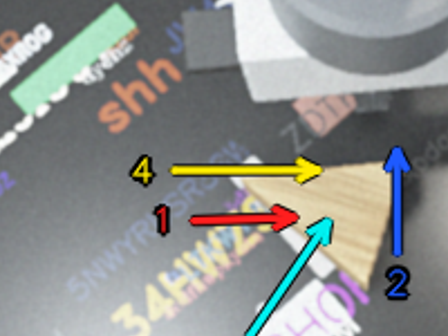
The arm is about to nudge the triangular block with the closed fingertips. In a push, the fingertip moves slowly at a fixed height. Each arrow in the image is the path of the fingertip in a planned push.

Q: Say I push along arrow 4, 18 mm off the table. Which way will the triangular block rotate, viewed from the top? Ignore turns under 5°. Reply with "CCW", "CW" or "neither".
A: neither
